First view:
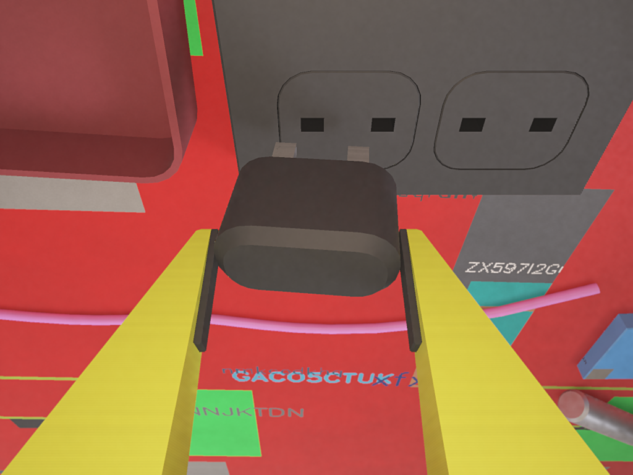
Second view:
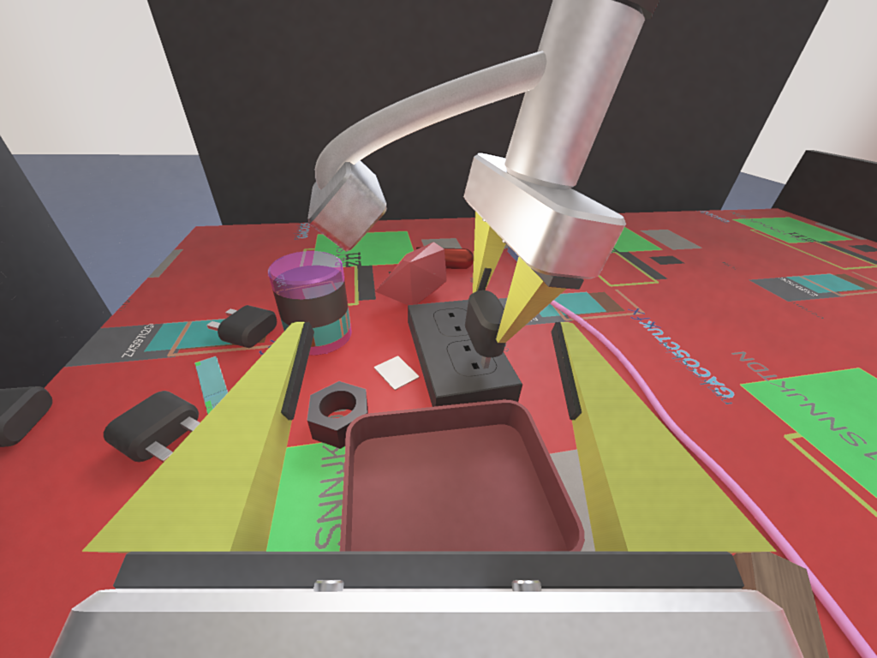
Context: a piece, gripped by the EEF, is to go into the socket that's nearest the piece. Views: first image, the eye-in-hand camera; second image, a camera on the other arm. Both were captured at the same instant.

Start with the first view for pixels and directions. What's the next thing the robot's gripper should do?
Swing the piece's tail end 5° to the right, pivoting on its tip. Move the piece 8.2 mm to the right and 3.3 mm toward the viewer. Then push it straight in.

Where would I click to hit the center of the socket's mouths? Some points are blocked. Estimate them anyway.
[347, 124]

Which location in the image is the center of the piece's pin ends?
[322, 149]

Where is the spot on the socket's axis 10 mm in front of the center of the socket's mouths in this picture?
[349, 142]

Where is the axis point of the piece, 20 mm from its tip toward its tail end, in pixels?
[316, 190]

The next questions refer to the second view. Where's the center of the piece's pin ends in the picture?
[479, 355]

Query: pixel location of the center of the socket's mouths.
[471, 356]

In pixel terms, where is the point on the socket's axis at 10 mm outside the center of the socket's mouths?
[472, 347]

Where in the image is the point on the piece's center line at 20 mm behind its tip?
[483, 336]

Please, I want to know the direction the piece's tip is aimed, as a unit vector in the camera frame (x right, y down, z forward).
[-0.06, 0.74, 0.66]

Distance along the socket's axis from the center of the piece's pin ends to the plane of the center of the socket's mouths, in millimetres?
7.5 mm

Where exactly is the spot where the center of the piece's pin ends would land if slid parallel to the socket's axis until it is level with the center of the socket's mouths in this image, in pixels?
[478, 362]

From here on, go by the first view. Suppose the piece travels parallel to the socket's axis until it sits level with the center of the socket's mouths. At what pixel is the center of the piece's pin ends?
[322, 135]

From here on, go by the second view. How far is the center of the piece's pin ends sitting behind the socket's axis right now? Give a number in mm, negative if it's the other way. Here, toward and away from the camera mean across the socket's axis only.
-5.7

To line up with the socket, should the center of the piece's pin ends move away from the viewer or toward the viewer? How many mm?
Away, 5.7 mm

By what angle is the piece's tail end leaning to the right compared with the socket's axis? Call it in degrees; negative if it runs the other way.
2
